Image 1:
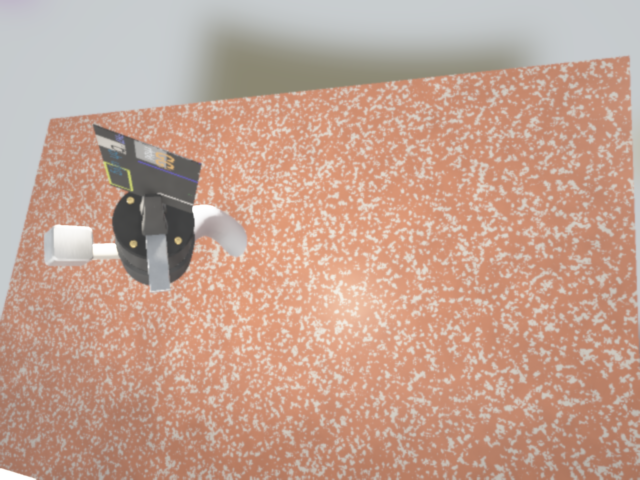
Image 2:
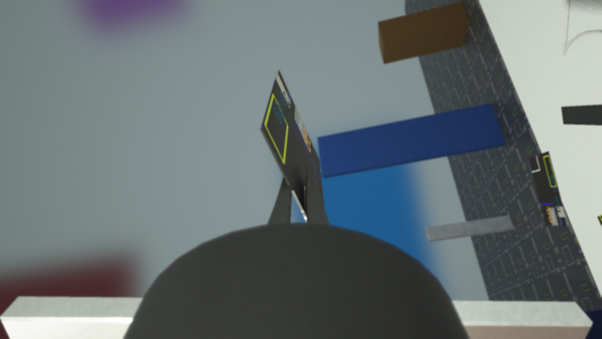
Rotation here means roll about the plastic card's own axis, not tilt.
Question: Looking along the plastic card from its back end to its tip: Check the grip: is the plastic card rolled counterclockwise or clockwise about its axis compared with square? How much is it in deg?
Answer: Counterclockwise, 24°
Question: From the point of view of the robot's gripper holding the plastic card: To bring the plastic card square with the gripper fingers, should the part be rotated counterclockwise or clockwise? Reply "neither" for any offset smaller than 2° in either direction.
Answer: Clockwise
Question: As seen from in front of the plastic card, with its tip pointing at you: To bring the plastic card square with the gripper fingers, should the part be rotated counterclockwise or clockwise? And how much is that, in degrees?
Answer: Counterclockwise, 24°
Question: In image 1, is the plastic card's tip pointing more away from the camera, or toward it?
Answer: Toward
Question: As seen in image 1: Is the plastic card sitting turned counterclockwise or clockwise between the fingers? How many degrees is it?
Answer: Clockwise, 24°
